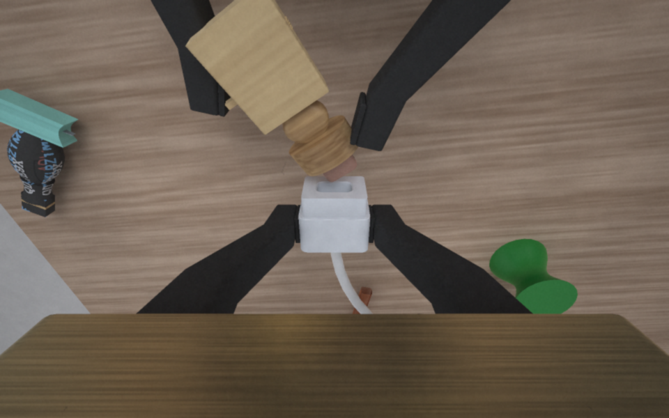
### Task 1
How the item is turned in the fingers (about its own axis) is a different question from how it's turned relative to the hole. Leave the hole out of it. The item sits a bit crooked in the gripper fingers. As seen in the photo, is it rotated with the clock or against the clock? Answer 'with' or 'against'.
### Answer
against
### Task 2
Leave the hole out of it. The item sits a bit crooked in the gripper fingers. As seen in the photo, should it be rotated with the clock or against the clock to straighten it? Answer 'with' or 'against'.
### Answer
with
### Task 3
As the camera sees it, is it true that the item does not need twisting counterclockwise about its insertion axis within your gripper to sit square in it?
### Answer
Yes
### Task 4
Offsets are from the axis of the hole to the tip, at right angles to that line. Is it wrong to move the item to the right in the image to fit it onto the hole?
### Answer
Yes
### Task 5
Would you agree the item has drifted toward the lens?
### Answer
No
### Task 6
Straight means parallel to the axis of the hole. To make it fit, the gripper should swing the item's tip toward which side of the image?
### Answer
Left
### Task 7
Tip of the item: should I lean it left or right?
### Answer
Left.
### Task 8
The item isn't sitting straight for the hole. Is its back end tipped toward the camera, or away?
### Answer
Toward
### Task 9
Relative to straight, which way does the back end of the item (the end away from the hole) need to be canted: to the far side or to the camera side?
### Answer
Far side
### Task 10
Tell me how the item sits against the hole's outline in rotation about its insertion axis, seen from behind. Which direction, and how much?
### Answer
Counterclockwise, 7 degrees
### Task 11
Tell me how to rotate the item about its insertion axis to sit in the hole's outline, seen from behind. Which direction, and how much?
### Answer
Clockwise, 7 degrees
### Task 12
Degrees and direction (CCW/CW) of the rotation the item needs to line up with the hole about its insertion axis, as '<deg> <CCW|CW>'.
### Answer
7 CW
